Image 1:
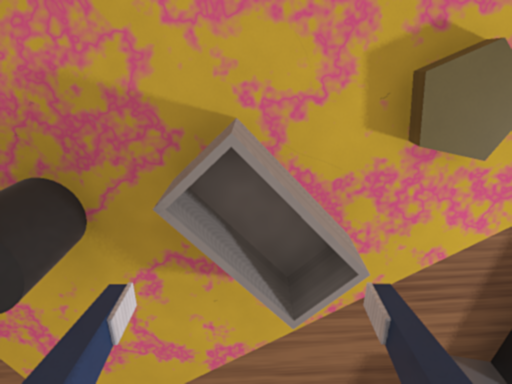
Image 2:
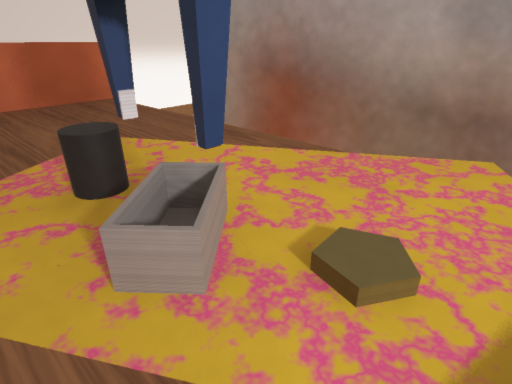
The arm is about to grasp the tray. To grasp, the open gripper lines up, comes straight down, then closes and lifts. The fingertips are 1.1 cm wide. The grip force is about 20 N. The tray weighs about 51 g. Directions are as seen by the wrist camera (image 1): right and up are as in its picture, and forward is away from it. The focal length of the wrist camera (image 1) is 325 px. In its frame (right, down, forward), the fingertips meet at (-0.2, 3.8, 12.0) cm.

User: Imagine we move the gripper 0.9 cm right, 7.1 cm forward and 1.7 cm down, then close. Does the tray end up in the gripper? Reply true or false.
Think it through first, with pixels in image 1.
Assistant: Open fingertips: (194, 285) and (339, 285)
Their height above the table: 1.7 cm
Way in: clear.
The fingers overlap it by 2.4 cm from their tips.
They meet a corner or a slope.
That's too steep for friction to hold.
Answer: false

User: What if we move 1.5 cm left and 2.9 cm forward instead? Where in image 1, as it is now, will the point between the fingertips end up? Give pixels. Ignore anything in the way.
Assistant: (219, 273)
